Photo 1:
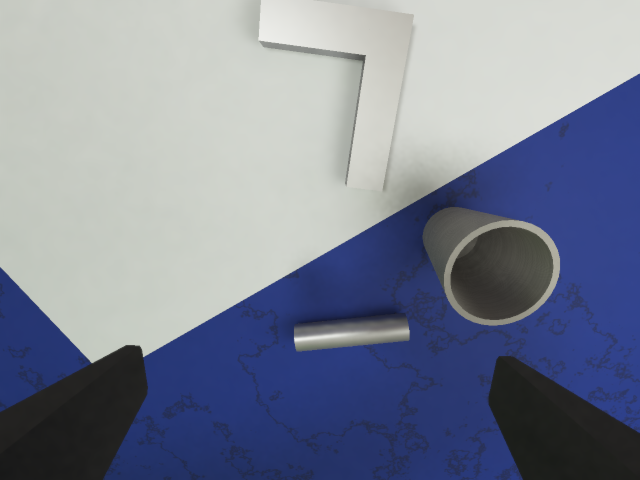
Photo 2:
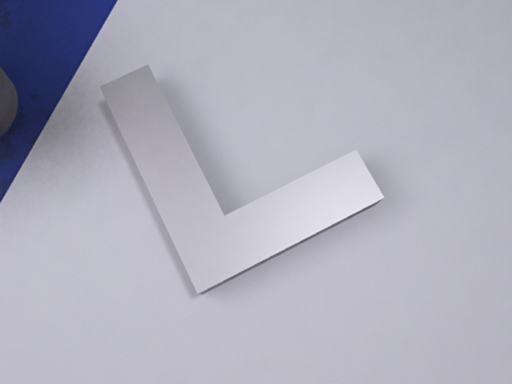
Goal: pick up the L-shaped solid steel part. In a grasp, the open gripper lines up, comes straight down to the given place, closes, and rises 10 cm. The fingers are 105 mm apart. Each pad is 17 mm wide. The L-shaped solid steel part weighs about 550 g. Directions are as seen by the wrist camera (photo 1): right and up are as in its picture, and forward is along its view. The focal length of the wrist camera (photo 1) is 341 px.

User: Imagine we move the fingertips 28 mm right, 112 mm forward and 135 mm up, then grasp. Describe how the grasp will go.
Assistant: It's held firmly, and lifts cleanly.
